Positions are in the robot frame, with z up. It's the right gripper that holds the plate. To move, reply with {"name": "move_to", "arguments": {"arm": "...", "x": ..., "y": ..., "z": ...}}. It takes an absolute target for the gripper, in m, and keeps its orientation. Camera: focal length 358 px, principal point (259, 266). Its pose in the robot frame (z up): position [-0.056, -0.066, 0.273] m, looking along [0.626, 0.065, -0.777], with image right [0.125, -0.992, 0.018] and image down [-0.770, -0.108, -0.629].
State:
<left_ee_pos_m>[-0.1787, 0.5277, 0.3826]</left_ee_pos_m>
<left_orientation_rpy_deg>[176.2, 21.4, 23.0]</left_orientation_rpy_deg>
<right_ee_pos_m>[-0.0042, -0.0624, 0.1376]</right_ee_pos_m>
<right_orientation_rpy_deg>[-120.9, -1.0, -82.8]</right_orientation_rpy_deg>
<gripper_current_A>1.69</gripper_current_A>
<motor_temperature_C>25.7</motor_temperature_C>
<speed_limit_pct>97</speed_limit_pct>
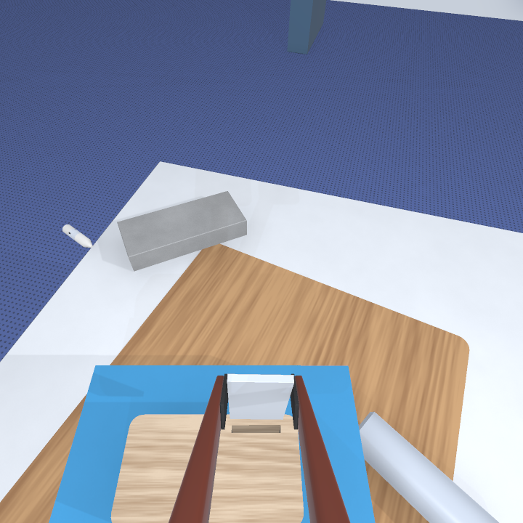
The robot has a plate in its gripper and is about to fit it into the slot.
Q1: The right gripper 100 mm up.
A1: {"name": "move_to", "arguments": {"arm": "right", "x": -0.0042, "y": -0.0624, "z": 0.2376}}
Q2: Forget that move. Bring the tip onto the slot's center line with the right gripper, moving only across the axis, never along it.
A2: {"name": "move_to", "arguments": {"arm": "right", "x": -0.0042, "y": -0.0625, "z": 0.1376}}
